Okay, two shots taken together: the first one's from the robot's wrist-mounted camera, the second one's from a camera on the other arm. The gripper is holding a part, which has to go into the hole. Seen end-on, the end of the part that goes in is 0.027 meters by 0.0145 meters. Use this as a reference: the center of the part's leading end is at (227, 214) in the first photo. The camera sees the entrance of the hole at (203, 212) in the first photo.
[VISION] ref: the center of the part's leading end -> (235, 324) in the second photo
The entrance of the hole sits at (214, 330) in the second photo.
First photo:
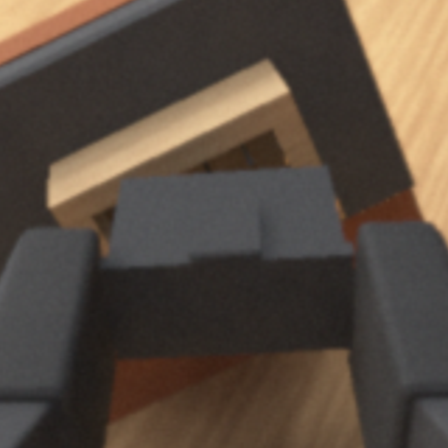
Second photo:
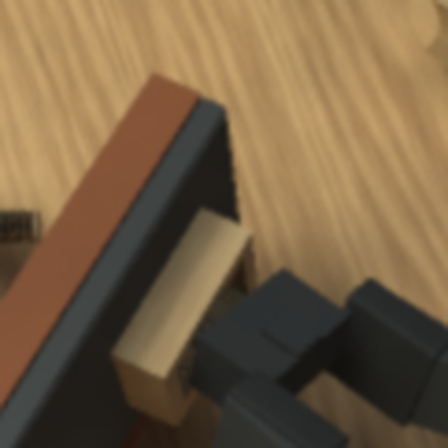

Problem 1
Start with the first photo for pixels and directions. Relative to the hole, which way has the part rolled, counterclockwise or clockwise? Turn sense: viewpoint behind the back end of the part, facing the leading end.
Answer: clockwise
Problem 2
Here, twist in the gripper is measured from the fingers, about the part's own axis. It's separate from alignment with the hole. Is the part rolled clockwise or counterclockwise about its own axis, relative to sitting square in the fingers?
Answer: counterclockwise
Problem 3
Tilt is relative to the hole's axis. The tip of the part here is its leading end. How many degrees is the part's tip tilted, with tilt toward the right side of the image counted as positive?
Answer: 12°
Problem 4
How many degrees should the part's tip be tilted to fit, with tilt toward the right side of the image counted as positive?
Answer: -12°
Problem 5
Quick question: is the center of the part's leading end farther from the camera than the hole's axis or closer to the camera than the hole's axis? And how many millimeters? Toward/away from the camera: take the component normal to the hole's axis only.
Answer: 1 mm closer
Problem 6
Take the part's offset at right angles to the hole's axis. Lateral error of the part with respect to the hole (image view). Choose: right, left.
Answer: Right
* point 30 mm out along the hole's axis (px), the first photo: (253, 372)
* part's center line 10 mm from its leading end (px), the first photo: (228, 265)
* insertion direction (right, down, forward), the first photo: [-0.16, -0.40, 0.90]
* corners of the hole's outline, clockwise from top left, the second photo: (243, 257), (248, 294), (184, 402), (176, 370)
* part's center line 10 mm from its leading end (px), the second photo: (274, 352)
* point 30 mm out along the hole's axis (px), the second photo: (348, 392)
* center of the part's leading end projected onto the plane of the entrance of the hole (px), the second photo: (221, 317)
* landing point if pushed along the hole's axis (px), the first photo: (222, 201)
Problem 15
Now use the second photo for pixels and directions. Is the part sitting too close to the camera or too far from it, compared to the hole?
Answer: Too far
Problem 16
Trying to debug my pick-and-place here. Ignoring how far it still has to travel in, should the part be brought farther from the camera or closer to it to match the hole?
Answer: Closer
